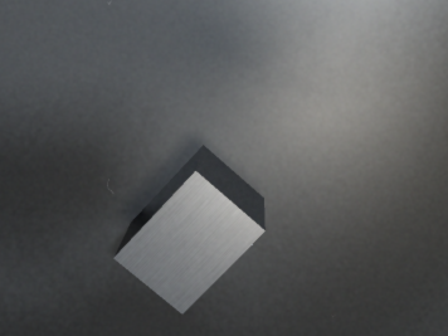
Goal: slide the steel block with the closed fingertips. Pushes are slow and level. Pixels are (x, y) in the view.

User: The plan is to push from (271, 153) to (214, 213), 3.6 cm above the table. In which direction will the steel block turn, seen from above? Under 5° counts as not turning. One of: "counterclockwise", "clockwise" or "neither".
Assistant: neither
